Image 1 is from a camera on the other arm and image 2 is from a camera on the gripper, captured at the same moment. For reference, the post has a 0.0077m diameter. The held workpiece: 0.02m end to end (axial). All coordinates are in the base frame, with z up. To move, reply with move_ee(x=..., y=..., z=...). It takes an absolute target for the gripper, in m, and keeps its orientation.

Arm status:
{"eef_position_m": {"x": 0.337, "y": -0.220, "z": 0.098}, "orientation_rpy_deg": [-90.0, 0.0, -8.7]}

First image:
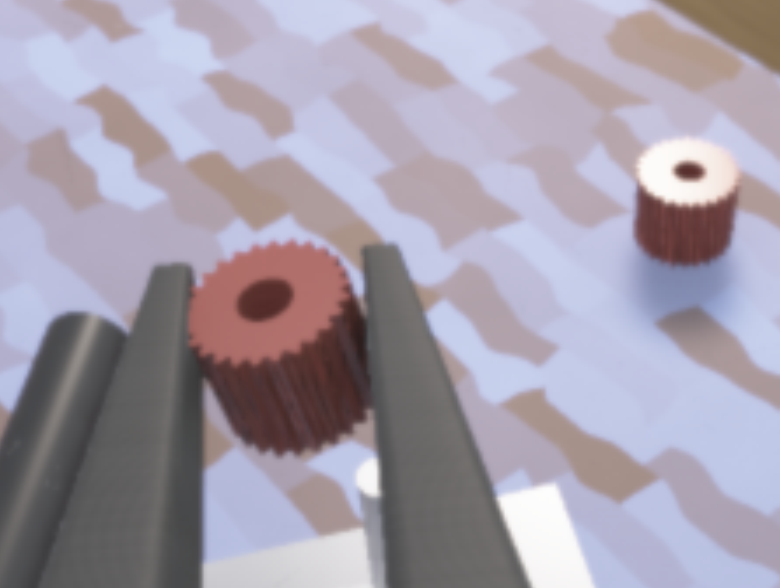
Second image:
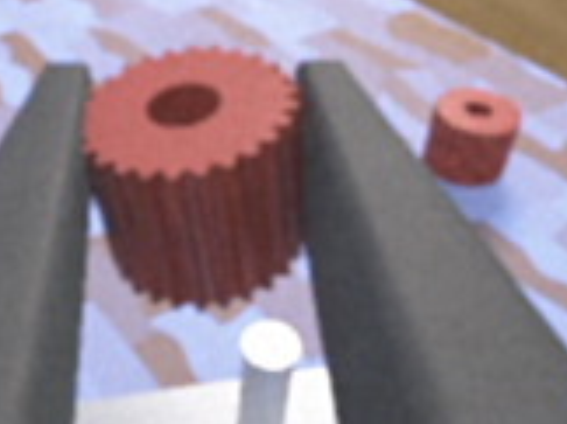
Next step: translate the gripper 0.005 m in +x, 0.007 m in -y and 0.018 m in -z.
move_ee(x=0.342, y=-0.227, z=0.080)
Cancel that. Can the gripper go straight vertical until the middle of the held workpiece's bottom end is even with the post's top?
move_ee(x=0.337, y=-0.220, z=0.077)
